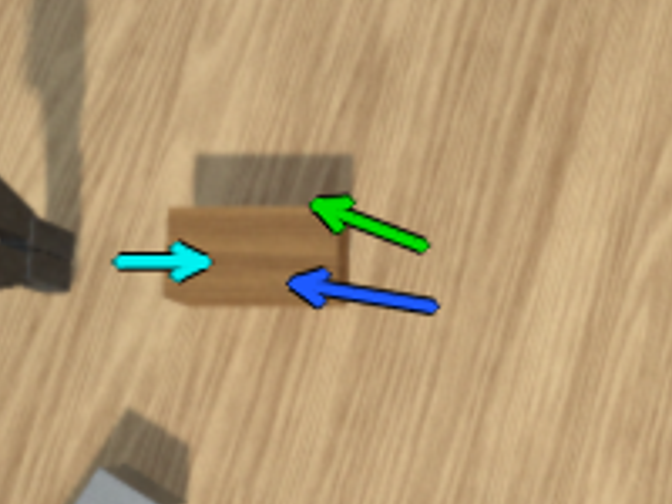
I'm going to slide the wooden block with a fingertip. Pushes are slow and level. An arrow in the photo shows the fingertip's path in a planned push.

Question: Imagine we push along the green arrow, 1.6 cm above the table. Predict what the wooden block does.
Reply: It slides, and turns counterclockwise by about 15° (seen from above).
